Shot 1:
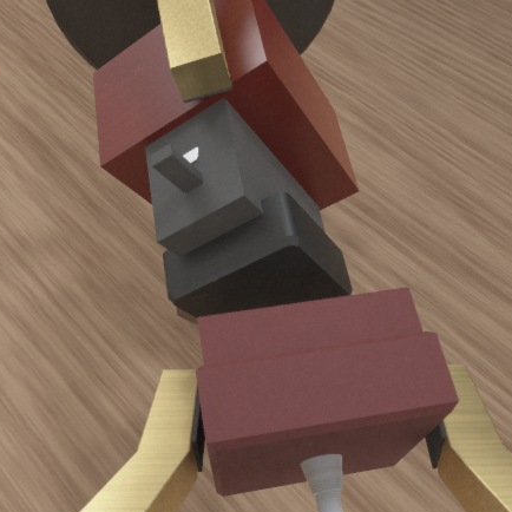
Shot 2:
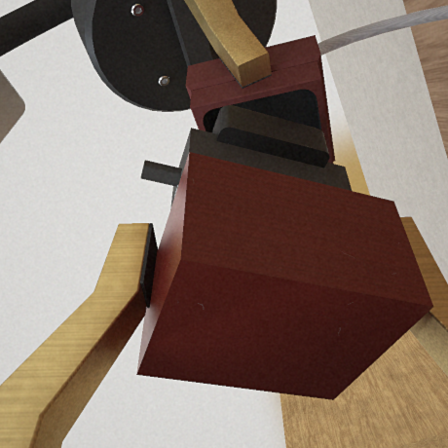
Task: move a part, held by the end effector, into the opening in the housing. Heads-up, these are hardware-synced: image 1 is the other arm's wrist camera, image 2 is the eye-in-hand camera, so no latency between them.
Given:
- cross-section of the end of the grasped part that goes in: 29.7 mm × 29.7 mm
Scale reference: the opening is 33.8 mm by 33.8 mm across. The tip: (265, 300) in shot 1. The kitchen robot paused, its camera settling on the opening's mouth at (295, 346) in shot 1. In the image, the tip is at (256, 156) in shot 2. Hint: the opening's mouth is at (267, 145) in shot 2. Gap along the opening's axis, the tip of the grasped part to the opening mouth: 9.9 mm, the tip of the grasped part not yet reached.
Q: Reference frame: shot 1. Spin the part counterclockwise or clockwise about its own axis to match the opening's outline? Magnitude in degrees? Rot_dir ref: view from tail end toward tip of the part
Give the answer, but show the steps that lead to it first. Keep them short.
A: Across its tip, its midline runs from (210, 325) to (326, 273)
Matched to the opening, that would run from (197, 309) to (332, 291)
So it's rolled about 32° clockwise
So: 32° counterclockwise
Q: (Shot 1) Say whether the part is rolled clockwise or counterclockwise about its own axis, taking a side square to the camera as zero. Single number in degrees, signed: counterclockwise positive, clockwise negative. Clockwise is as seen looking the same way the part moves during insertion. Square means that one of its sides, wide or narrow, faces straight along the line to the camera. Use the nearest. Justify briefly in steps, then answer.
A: Across its tip, its midline runs from (210, 325) to (326, 273)
Square to the camera, that would run from (198, 314) to (332, 286)
So it's rolled about 24° clockwise
So: -24
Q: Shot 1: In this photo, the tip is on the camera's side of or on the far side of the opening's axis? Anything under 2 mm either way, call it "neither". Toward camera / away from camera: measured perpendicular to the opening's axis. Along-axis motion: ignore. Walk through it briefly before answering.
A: Shot 1: tip at (265, 300), opening at (295, 346)
Shot 2: tip at (256, 156), opening at (267, 145)
Let g be the gap along the axis, d the offset away from shot 1's camera, and s the offset to the right in shot 1
s ≈ -3.9 mm
In shot 1 it looks 10.5 mm out along the axis: 0.92 g - 0.4 d - 0.01 s = 10.5
In shot 2 it looks -3.4 mm across the axis (right is positive): 1.0 d - 0.04 s = -3.4
Solving: g = 9.8 mm, d = -3.6 mm
So: camera's side
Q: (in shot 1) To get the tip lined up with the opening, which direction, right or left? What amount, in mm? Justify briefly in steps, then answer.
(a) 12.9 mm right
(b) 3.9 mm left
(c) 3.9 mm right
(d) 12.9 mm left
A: Tip at (265, 300), opening at (295, 346)
Gap along the axis ≈ 9.9 mm
Pushed straight in, it lands at (274, 343)
Its miss has a component of 19.5 px left
Scale that way ≈ 4.95 px/mm
Offset = 19.5 / 4.95 = 3.9 mm
So: c
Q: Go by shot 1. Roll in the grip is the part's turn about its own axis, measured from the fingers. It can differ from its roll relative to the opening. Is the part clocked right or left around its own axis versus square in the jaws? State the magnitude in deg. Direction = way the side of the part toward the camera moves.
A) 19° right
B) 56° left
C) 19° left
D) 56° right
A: C
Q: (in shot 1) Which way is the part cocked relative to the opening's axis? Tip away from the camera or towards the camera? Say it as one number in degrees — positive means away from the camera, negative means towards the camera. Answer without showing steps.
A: 0
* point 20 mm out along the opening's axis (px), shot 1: (276, 264)
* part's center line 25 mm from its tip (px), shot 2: (261, 218)
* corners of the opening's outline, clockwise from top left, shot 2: (199, 112), (315, 85), (328, 175), (228, 194)
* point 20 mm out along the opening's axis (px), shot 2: (272, 189)
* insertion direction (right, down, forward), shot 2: [-0.01, -0.69, 0.72]
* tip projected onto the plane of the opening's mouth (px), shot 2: (255, 136)
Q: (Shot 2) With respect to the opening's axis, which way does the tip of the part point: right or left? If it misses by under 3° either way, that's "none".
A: none
